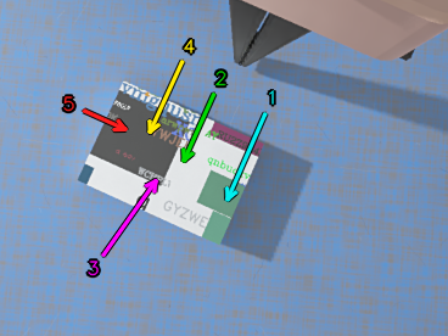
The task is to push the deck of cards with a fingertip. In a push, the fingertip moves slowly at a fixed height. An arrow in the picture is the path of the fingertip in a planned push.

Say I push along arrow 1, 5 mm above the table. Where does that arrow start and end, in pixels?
From (265, 114) to (227, 199)

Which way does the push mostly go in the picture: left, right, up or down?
down

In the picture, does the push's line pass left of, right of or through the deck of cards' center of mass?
Right of it

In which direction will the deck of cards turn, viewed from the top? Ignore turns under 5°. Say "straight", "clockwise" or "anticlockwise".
clockwise
